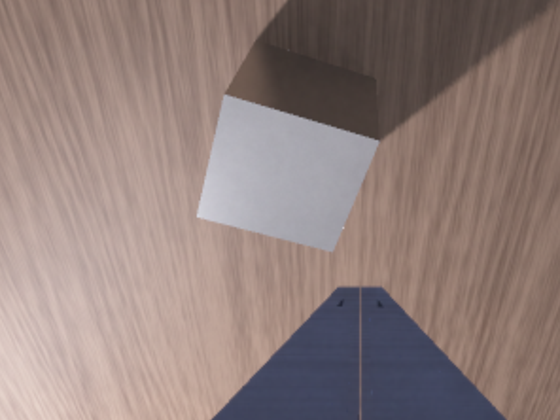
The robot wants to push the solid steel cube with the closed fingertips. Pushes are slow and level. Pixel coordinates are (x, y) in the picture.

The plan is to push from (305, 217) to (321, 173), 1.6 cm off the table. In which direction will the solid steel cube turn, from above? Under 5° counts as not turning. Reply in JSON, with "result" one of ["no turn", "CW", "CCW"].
{"result": "CCW"}

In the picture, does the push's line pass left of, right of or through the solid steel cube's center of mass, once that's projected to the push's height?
Right of it

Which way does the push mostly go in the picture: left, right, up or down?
up
